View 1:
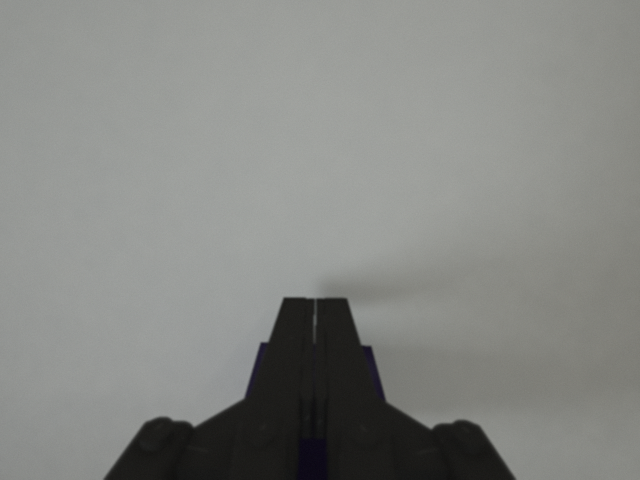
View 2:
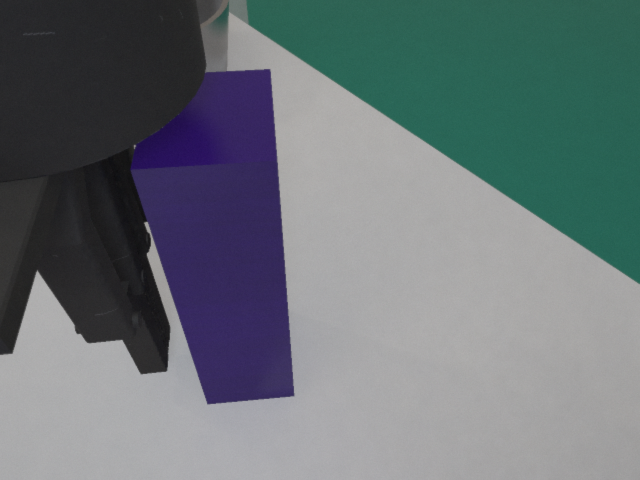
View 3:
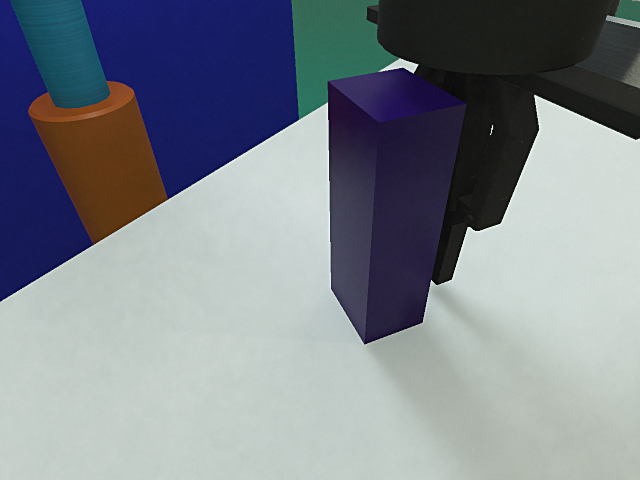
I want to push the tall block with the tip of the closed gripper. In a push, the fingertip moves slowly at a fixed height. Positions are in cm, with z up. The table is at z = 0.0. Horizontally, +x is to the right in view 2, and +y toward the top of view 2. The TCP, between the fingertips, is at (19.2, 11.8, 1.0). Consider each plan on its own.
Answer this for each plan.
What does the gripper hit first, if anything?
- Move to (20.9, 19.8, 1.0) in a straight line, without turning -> The tall block
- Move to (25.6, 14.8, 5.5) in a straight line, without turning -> The tall block
